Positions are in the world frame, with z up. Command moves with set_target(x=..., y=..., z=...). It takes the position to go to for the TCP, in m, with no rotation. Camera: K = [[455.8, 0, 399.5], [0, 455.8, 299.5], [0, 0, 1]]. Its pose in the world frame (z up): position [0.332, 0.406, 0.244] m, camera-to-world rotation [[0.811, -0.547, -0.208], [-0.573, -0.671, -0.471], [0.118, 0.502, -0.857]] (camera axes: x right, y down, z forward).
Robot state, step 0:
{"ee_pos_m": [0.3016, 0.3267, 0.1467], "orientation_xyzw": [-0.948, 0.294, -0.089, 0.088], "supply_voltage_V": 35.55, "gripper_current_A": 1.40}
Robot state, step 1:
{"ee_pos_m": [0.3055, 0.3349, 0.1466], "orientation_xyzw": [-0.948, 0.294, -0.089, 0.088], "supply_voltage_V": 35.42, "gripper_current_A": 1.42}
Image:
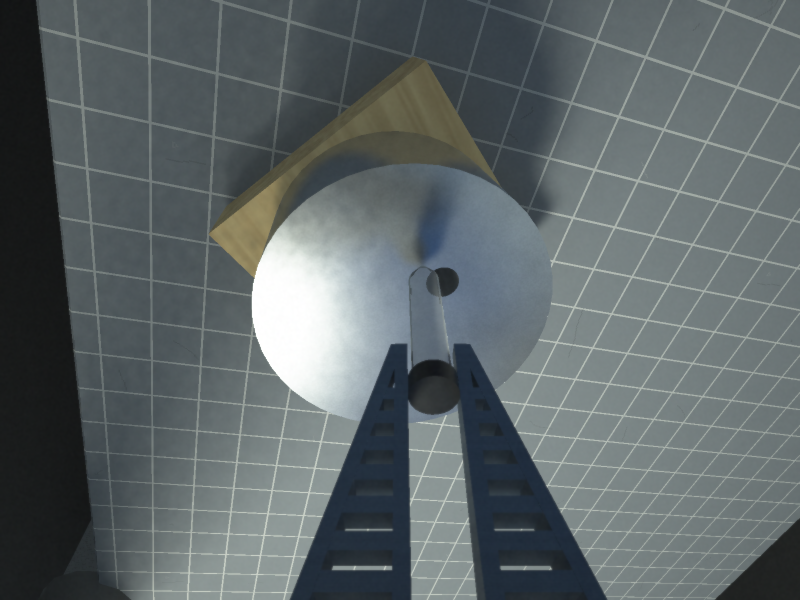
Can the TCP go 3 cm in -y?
set_target(x=0.3055, y=0.3049, z=0.1466)
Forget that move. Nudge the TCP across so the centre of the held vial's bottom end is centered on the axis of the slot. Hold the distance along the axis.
set_target(x=0.3078, y=0.3239, z=0.1466)
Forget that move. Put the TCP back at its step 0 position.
set_target(x=0.3016, y=0.3267, z=0.1467)
